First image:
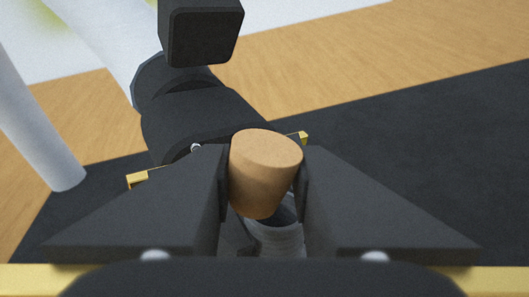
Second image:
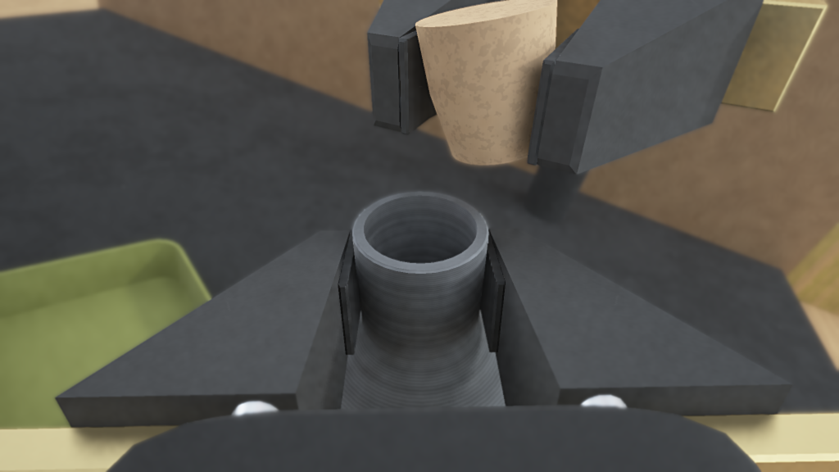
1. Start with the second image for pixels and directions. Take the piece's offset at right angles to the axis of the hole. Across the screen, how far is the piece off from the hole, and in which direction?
13.2 mm to the right
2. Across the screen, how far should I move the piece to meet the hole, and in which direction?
13.2 mm to the left
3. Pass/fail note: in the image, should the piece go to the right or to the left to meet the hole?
To the left
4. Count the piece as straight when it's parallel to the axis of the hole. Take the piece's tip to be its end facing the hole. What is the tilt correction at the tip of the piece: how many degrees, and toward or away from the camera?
5.4° away from the camera
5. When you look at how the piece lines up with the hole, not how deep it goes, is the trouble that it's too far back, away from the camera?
Yes
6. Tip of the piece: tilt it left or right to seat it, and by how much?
Left by 10.1°
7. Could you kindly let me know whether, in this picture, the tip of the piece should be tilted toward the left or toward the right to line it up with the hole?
The tip should be tilted toward the left.
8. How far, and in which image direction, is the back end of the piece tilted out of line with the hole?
10.1° to the left
